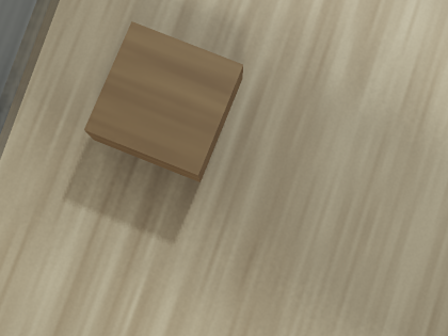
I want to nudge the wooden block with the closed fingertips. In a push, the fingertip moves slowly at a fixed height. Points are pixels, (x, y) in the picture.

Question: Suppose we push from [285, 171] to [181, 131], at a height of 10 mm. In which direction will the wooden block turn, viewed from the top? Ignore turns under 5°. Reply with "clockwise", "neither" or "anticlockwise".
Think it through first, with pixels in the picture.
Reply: In the picture, it goes mostly left.
The center of mass is at [166, 103].
The push's line passes below the center of mass.
Pushing left, below the center of mass, turns it clockwise.
Answer: clockwise
